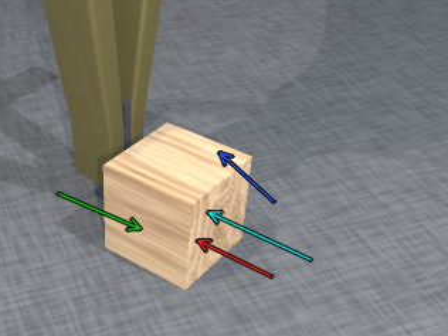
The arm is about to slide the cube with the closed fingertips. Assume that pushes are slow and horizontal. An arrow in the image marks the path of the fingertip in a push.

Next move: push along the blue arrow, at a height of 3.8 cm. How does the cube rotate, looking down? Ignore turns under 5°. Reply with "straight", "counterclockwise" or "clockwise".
counterclockwise
